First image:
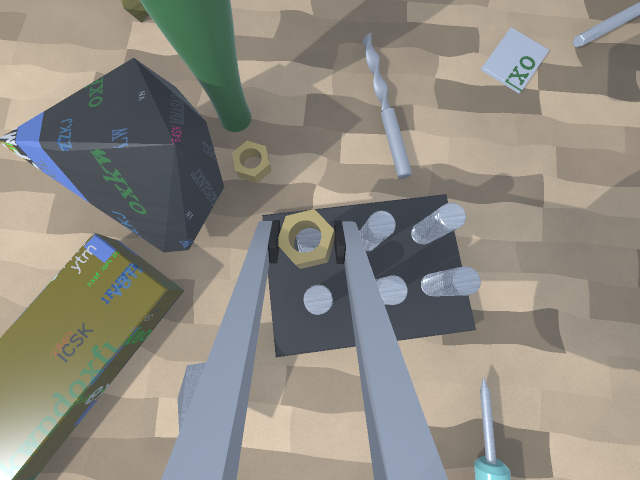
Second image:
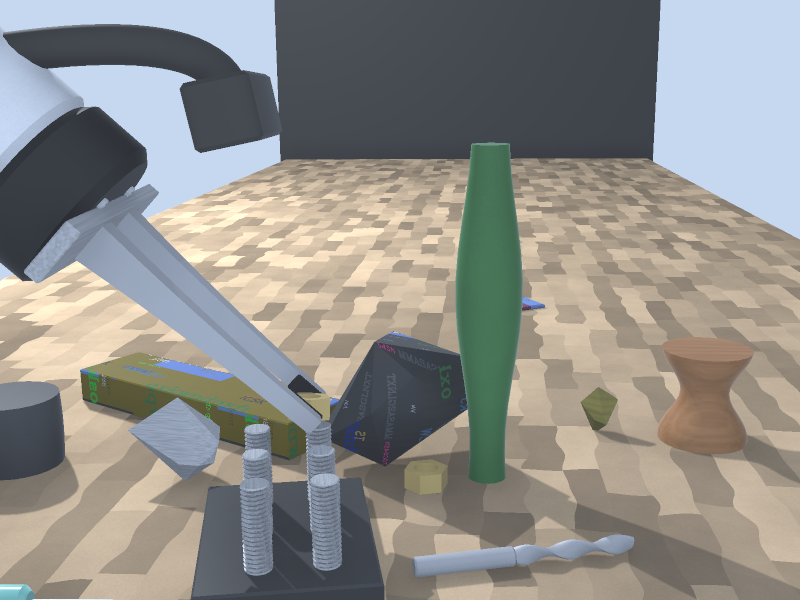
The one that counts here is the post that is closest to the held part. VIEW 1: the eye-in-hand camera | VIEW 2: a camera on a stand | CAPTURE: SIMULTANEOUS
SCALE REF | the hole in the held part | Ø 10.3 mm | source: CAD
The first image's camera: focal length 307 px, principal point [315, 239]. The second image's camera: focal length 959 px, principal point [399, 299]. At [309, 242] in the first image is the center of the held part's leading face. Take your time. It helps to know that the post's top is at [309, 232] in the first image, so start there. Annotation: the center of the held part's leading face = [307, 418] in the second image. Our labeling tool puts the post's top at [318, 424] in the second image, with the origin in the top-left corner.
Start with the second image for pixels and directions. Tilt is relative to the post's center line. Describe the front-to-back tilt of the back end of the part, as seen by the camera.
Leaning away from the camera
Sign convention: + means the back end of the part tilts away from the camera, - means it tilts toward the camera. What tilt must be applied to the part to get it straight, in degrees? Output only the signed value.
-9
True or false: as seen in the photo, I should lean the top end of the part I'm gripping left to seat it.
True
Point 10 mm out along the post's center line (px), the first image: [309, 225]
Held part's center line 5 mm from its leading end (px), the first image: [306, 239]
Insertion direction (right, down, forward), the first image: [-0.02, 0.20, 0.98]
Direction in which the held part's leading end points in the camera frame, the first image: [0.14, 0.24, 0.96]
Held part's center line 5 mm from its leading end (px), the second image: [307, 405]
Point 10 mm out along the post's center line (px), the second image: [317, 399]
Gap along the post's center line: 2.7 mm
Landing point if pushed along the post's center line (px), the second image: [307, 424]
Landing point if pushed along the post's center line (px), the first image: [309, 244]
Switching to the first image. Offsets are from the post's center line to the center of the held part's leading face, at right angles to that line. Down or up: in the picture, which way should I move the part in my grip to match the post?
up
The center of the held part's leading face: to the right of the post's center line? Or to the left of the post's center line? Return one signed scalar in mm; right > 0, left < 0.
-0.1
